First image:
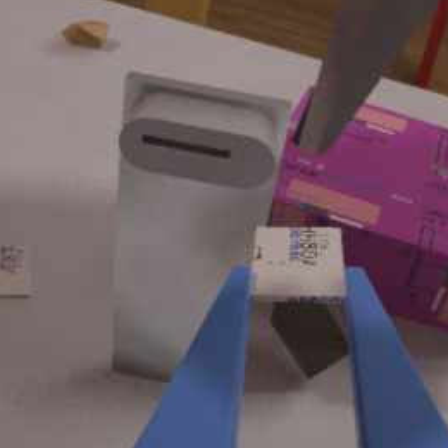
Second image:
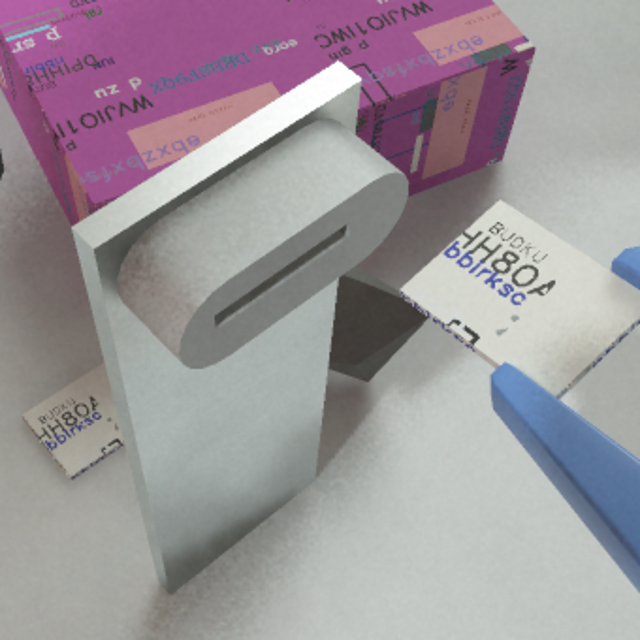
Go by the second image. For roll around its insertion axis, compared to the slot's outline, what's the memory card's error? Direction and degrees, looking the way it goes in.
Counterclockwise 10°
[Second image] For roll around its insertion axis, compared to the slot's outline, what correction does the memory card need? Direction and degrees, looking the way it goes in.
Clockwise 10°
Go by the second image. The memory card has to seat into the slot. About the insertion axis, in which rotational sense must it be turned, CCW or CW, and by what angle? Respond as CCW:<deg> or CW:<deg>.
CW:10
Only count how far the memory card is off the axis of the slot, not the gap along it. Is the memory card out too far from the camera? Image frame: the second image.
Yes
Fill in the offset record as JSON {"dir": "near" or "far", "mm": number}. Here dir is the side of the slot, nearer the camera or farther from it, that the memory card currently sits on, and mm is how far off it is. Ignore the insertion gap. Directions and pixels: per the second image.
{"dir": "far", "mm": 35.1}
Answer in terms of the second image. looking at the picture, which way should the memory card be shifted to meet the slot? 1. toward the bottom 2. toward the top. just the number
1
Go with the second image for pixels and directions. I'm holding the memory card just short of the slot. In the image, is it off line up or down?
up
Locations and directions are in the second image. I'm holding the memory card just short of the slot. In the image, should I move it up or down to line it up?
down
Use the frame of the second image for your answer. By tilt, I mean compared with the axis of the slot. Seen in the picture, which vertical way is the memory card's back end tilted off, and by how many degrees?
Up, 3°
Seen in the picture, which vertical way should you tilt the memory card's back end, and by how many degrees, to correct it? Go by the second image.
Down, 3°
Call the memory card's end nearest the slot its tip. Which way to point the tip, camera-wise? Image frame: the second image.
Toward the camera.
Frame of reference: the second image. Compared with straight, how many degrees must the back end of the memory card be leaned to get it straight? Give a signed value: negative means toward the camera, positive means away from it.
+6°
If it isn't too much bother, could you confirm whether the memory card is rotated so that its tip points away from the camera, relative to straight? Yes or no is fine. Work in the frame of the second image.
Yes
